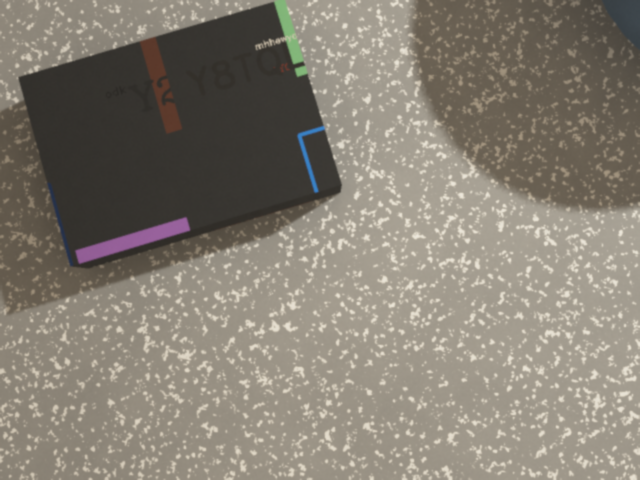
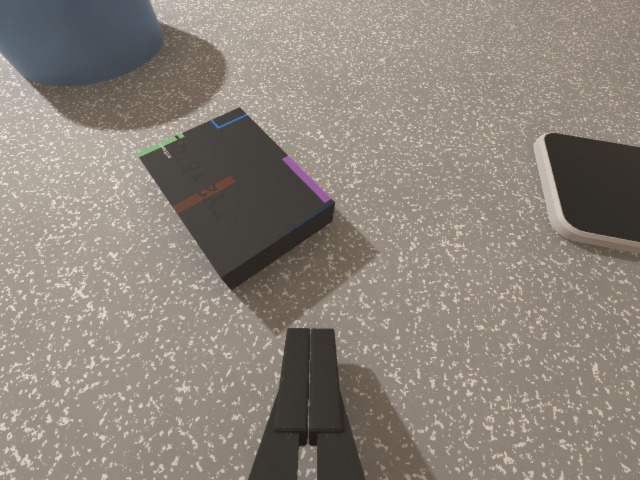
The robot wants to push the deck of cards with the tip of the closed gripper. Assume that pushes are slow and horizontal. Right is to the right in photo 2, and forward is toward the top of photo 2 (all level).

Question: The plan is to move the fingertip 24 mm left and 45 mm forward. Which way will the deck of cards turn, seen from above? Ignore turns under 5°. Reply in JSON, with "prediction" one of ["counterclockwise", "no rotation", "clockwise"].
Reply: {"prediction": "no rotation"}
